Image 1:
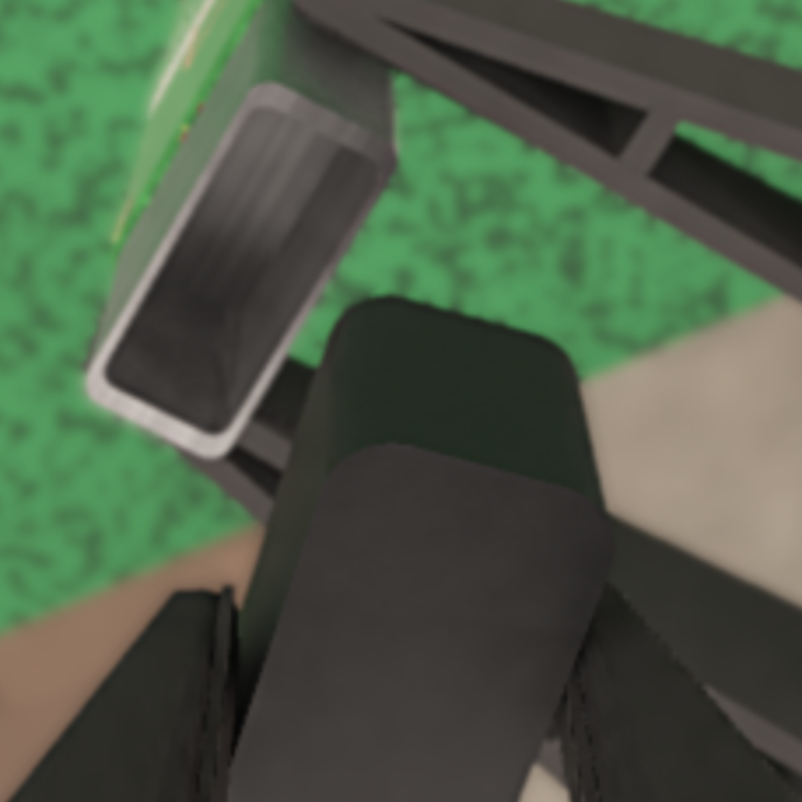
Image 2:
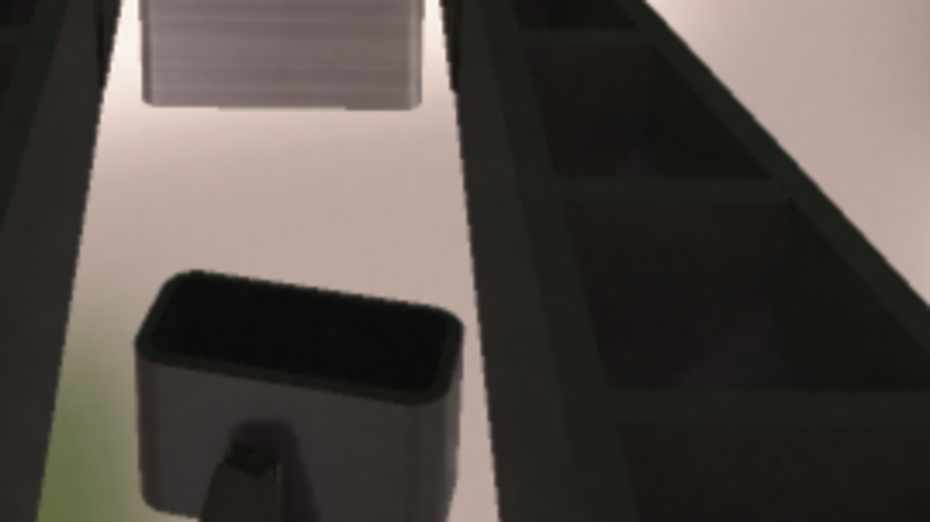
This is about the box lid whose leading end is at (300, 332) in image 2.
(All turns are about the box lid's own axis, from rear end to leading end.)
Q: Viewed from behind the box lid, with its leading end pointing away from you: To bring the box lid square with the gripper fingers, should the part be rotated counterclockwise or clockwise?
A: Counterclockwise
